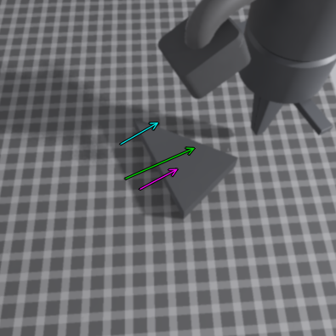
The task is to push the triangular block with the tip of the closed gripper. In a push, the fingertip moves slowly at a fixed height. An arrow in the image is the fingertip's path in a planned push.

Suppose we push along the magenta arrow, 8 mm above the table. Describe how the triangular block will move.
It slides along with almost no turn.

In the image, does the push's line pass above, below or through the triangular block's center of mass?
Through it

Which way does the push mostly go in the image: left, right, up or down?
right
